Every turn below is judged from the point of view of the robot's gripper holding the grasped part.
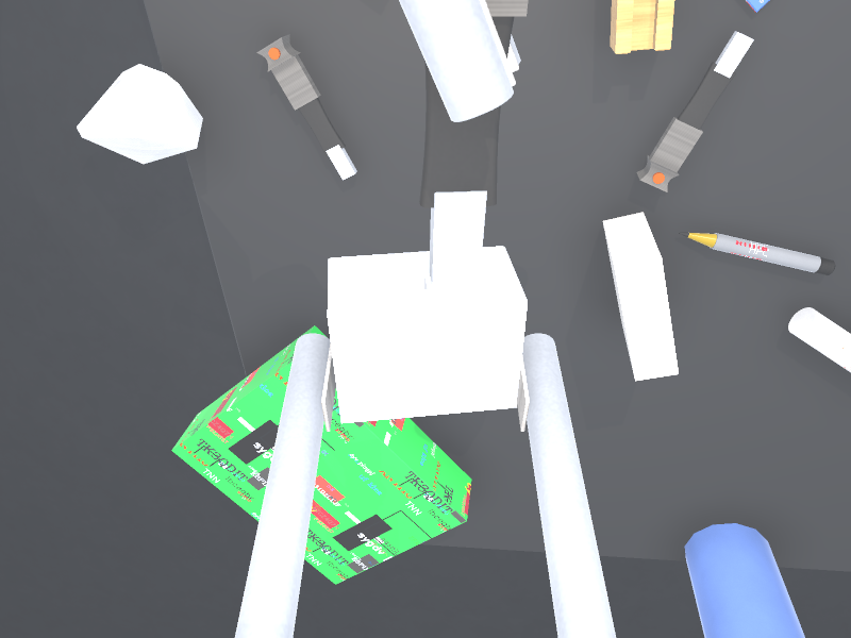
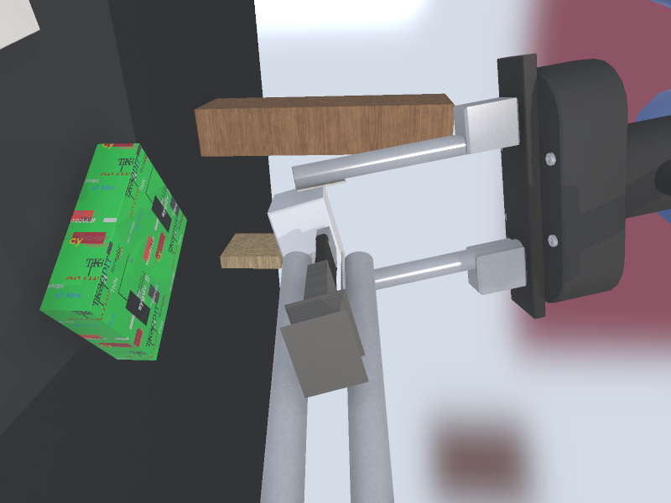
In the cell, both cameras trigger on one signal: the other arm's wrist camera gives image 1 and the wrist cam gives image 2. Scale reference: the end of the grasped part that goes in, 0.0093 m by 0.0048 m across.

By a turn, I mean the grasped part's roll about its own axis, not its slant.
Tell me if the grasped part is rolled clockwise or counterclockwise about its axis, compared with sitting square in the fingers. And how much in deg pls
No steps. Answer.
Counterclockwise, 16.5°

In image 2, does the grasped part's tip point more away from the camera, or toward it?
Away
